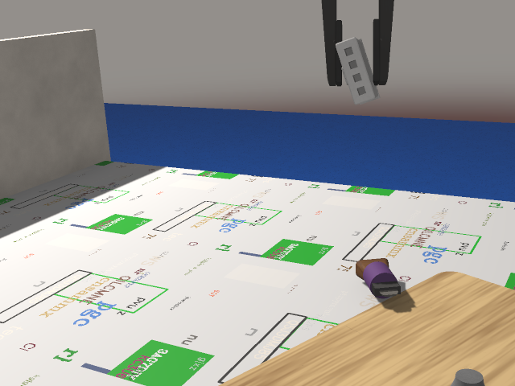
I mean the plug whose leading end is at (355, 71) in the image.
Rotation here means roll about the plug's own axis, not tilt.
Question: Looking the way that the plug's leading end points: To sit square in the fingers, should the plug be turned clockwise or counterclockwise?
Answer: Counterclockwise
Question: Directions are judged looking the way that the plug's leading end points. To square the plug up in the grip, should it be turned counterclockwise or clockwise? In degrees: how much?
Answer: 18° counterclockwise
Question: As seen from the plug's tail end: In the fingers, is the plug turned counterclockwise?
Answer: No
